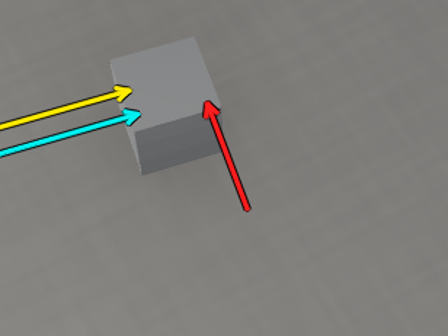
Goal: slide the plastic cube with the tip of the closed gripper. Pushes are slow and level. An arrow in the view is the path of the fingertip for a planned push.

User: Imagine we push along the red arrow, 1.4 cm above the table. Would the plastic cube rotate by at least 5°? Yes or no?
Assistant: Yes
